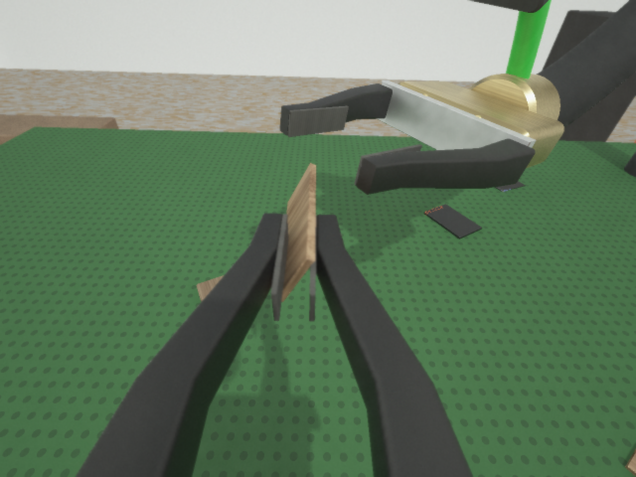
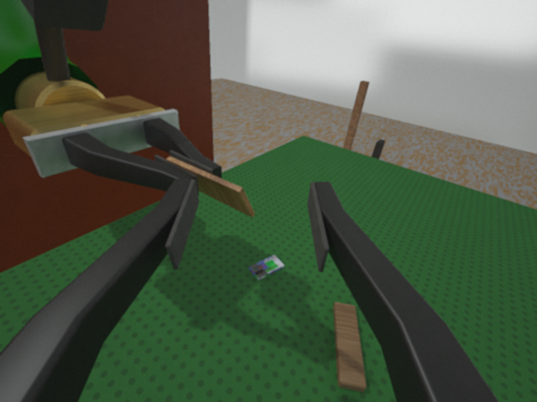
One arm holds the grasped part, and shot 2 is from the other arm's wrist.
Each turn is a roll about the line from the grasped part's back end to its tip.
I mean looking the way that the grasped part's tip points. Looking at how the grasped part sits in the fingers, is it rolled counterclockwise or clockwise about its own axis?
clockwise

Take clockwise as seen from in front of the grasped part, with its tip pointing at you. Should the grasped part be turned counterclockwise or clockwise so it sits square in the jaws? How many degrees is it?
clockwise, 27°

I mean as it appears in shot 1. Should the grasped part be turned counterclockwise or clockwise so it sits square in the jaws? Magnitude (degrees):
counterclockwise, 27°

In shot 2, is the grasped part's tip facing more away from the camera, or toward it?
toward
